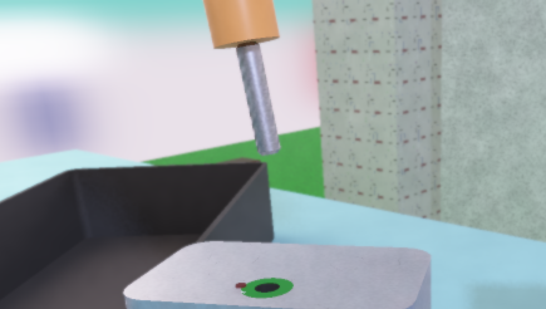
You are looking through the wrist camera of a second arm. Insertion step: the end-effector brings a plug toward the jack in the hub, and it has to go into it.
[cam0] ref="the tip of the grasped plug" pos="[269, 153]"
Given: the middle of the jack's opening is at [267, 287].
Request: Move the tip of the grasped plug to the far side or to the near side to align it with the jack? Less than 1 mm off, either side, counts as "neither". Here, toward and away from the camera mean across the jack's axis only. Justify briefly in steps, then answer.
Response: Tip at [269, 153], jack at [267, 287]
Gap along the axis ≈ 23.8 mm
Pushed straight in, it lands at [282, 282]
Its miss has a component of 3.9 px to the far side
Scale that way ≈ 1.99 px/mm
Offset = 3.9 / 1.99 = 2.0 mm
Answer: near side

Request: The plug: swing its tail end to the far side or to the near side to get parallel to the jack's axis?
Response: near side

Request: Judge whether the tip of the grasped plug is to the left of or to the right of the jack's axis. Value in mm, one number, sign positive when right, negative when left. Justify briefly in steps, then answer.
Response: Tip at [269, 153], jack at [267, 287]
Gap along the axis ≈ 23.8 mm
Pushed straight in, it lands at [282, 282]
Its miss has a component of 15.7 px right
Scale that way ≈ 5.45 px/mm
Offset = 15.7 / 5.45 = 2.9 mm
Answer: 2.9

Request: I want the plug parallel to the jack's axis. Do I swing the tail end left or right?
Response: right

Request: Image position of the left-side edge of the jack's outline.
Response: [254, 289]

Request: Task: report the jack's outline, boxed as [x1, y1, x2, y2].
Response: [254, 282, 280, 292]

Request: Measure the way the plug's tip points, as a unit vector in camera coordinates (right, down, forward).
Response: [0.17, 0.94, 0.31]

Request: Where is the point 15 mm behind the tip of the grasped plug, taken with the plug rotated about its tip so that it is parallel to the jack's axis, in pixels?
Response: [261, 61]
